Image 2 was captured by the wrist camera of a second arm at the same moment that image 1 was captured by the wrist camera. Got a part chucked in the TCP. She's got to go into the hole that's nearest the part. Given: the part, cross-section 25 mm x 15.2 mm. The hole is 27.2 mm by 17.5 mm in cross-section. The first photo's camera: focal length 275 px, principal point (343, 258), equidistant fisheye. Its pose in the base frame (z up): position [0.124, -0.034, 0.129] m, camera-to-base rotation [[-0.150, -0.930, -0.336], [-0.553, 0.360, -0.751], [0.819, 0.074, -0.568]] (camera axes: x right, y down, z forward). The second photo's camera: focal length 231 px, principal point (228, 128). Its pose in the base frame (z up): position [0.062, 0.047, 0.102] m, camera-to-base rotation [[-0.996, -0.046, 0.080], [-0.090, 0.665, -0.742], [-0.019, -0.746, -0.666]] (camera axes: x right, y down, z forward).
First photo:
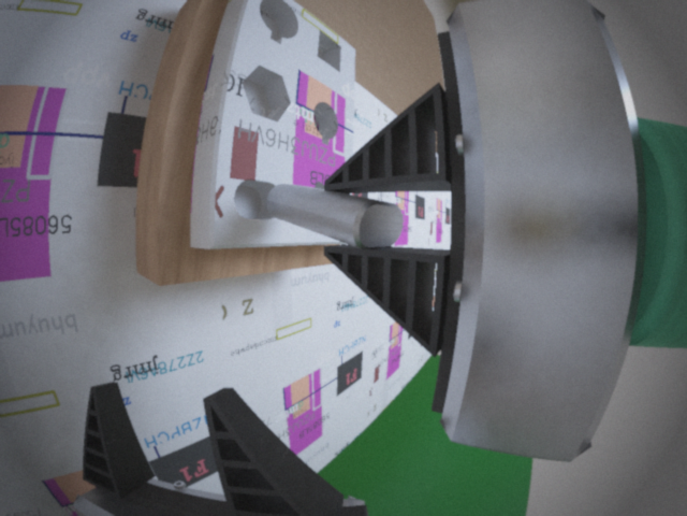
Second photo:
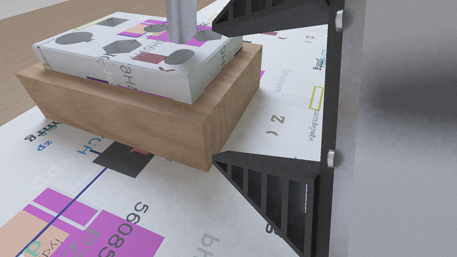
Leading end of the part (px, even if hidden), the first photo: (290, 201)
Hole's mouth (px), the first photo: (259, 200)
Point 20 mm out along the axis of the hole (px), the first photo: (289, 196)
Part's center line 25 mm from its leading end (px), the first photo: (327, 211)
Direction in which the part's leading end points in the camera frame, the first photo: [-0.70, -0.29, 0.65]
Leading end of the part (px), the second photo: (183, 35)
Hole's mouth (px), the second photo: (179, 56)
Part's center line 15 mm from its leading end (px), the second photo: (182, 15)
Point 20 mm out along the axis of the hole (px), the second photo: (175, 28)
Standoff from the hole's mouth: 13.3 mm
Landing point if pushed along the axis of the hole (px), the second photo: (185, 52)
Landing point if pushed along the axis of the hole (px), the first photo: (270, 203)
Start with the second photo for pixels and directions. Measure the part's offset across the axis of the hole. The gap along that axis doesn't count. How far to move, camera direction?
5.0 mm toward the camera.
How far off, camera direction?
5.0 mm too far from the camera.
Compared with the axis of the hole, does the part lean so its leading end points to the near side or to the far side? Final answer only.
Far side
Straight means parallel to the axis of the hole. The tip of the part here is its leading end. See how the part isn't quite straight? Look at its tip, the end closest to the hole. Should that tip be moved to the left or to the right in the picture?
Right
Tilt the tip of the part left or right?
Right
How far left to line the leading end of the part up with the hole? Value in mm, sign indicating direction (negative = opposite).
4.7
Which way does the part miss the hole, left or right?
right
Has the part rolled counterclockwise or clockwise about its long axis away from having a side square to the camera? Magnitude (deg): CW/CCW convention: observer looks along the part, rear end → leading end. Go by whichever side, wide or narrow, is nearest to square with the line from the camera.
Clockwise, 30°
